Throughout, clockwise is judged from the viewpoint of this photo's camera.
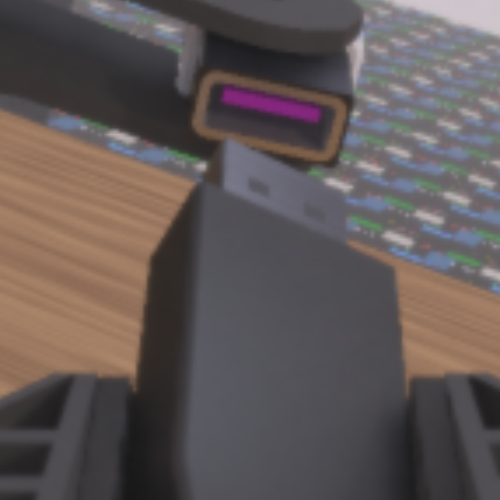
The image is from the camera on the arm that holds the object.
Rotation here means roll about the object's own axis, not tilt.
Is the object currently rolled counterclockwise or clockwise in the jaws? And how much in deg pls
Clockwise, 28°
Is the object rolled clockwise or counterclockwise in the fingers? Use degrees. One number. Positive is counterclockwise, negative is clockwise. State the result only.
-28
